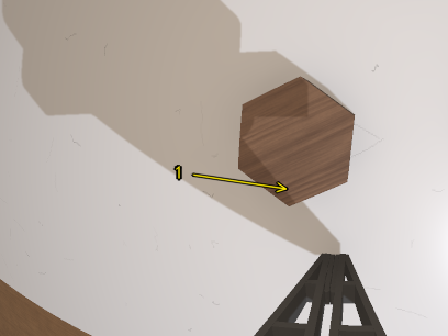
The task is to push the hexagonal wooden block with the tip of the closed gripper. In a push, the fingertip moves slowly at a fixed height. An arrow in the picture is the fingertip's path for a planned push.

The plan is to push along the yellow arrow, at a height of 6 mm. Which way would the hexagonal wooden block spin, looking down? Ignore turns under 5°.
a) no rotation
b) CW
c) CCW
c
